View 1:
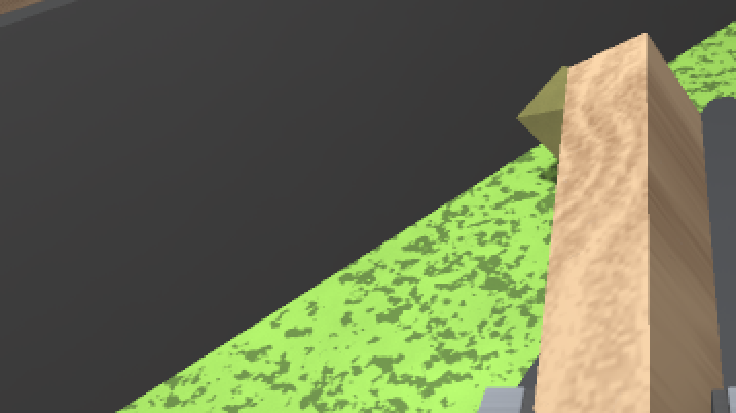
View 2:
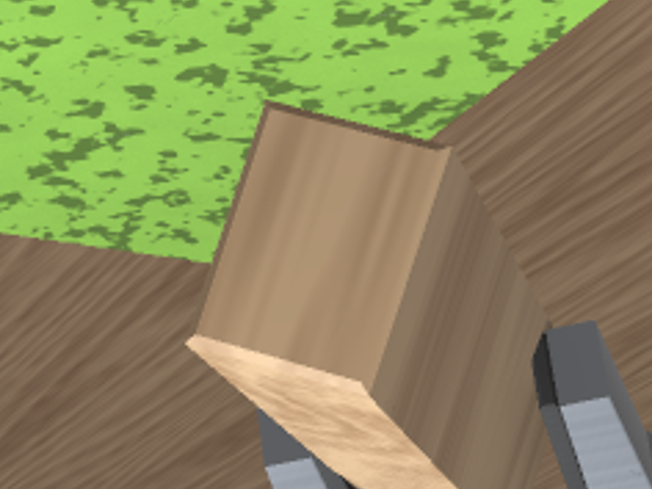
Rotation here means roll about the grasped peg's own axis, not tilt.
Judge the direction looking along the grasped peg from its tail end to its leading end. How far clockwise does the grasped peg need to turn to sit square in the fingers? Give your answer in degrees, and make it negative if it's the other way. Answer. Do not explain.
28
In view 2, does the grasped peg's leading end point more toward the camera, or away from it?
Toward
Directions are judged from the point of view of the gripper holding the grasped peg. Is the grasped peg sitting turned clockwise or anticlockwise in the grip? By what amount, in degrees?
28 degrees anticlockwise
